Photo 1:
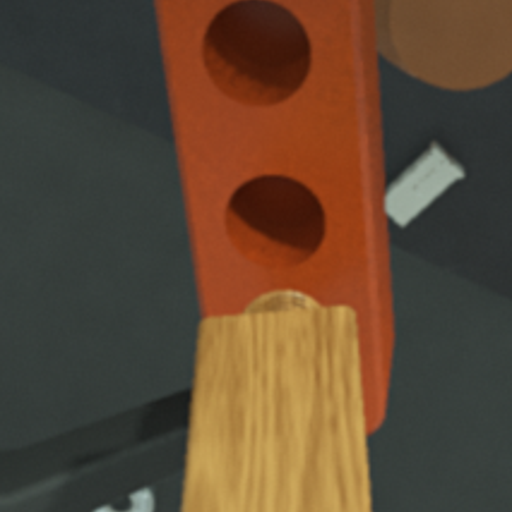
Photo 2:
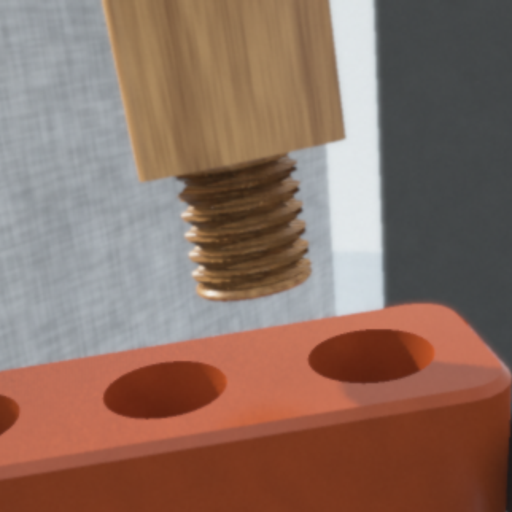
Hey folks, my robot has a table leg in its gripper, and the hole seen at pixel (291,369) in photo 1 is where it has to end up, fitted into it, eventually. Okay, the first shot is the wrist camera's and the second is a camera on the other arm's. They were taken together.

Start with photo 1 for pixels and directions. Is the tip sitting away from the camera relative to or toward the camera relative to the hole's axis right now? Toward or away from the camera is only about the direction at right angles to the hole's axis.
toward
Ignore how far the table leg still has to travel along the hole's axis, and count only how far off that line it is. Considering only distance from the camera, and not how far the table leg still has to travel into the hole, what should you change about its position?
Move it farther from the camera
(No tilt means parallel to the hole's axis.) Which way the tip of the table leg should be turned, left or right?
It should be turned to the right.
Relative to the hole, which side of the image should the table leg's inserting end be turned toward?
Right
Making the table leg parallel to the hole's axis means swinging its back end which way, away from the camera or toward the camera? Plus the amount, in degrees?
away, 4 degrees
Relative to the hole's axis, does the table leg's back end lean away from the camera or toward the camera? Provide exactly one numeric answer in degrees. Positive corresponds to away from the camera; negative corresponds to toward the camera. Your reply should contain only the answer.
-4
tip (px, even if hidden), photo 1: [283, 331]
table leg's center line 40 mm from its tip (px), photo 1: [283, 457]
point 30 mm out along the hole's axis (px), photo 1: [270, 465]
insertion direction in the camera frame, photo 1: [0.12, -0.63, 0.77]
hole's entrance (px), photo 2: [370, 354]
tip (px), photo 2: [254, 284]
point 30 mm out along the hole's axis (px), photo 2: [361, 128]
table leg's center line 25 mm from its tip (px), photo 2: [221, 82]
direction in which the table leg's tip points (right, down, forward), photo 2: [0.19, 0.89, 0.42]
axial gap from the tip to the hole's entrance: 12.1 mm
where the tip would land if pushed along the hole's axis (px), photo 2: [263, 367]
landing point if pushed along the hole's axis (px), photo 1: [291, 296]
